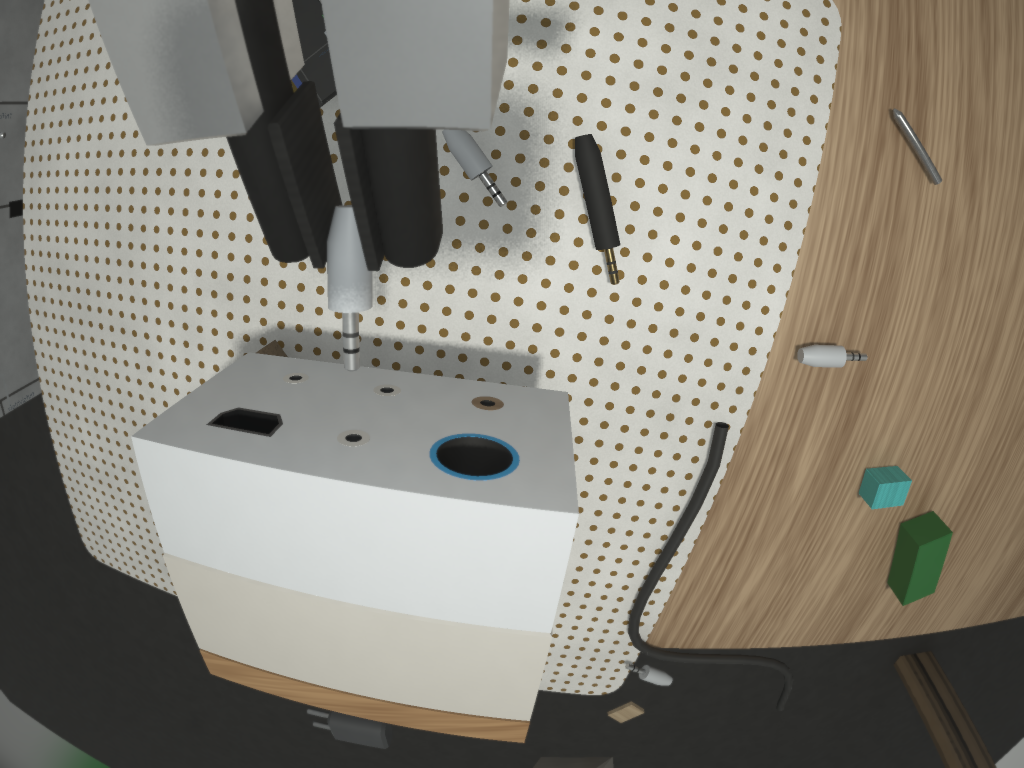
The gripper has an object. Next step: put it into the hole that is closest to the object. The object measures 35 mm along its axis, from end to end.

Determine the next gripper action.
It's lined up and straight, so guide it straight in.
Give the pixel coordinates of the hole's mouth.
(353, 438)
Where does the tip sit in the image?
(352, 369)
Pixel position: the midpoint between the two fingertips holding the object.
(356, 243)
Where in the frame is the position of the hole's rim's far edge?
(353, 433)
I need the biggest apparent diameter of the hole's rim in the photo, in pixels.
17
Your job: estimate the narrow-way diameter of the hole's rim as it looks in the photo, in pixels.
8
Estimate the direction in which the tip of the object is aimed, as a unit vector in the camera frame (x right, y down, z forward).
[-0.08, 0.91, 0.40]
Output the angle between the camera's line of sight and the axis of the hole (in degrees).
61
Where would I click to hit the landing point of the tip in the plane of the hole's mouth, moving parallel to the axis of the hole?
(353, 438)
